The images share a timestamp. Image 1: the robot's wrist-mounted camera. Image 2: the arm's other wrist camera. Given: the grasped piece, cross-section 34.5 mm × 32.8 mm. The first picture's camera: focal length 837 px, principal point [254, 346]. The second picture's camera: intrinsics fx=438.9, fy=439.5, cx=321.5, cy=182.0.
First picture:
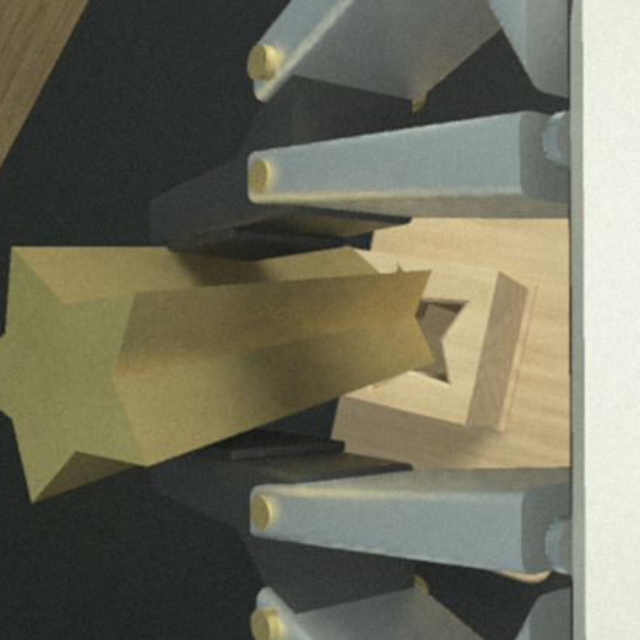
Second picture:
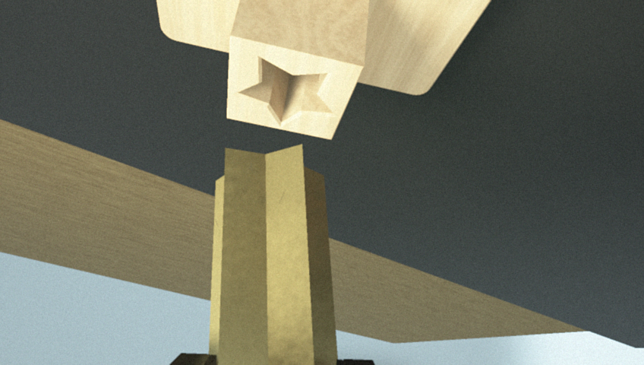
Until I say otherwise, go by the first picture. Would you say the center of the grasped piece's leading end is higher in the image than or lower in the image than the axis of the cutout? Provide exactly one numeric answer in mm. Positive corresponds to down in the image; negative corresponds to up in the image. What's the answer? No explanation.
-2.3
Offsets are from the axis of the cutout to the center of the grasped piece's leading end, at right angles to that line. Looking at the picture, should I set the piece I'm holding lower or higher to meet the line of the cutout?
lower
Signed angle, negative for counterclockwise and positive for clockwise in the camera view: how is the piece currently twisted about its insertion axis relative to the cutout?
-11°
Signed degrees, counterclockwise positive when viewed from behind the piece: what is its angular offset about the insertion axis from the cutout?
+11
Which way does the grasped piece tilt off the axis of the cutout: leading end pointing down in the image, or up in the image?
Up
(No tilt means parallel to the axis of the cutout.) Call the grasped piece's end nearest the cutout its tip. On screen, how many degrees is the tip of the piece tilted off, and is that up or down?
10°, up
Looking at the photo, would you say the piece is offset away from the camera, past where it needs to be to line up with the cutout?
No
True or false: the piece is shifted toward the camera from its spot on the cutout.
True
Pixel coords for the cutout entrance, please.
[402, 333]
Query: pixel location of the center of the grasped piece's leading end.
[374, 317]
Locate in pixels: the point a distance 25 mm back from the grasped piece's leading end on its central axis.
[329, 325]
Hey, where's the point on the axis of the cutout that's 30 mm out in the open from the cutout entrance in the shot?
[361, 323]
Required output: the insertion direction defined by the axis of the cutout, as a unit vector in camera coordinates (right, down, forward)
[0.49, 0.06, 0.87]
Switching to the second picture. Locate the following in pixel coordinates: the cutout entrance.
[288, 95]
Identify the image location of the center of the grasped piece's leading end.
[268, 170]
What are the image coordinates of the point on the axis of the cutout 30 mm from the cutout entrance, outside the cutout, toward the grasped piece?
[275, 170]
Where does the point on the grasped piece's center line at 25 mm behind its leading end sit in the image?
[269, 248]
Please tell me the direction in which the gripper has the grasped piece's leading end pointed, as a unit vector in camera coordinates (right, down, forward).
[-0.07, -0.90, 0.43]
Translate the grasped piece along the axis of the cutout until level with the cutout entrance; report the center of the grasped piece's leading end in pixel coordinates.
[283, 87]
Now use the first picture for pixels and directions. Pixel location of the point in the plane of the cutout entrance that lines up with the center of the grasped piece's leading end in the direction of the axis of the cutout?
[418, 328]
